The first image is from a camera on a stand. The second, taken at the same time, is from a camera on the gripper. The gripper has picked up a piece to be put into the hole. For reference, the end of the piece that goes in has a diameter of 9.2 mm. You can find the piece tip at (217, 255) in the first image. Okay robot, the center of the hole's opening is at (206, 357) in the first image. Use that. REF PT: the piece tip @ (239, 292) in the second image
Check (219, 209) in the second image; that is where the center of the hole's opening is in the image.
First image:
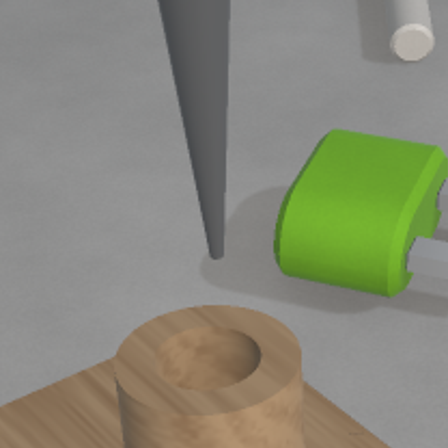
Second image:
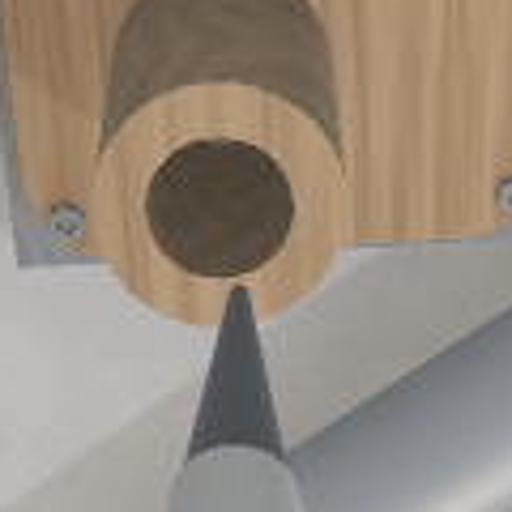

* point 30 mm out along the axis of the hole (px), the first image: (189, 164)
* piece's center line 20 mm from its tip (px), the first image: (204, 118)
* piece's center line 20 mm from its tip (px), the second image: (237, 388)
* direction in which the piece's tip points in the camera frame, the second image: [0.02, -0.56, 0.83]
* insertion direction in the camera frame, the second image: [0.01, -0.56, 0.83]
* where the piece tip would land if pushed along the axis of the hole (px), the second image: (238, 224)
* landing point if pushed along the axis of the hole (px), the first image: (225, 358)
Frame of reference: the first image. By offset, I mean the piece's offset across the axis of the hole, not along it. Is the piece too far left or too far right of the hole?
right
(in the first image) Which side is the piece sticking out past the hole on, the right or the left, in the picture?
right
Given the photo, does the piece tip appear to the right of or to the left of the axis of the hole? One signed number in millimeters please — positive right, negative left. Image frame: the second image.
2.0
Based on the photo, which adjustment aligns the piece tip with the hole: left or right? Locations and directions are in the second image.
left
